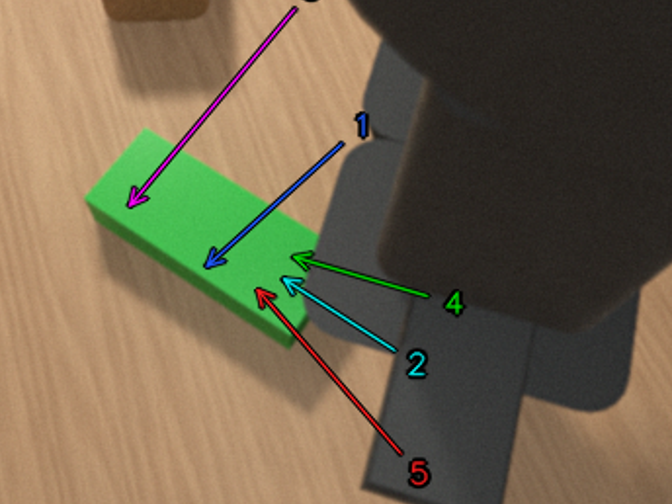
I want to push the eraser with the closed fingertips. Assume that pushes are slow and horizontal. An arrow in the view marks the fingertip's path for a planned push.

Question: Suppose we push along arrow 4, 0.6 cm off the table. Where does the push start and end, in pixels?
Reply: From (427, 296) to (294, 257)

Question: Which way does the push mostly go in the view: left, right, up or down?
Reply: left

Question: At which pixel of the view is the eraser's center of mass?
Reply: (215, 235)

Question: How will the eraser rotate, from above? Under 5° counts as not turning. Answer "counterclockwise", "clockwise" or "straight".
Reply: straight
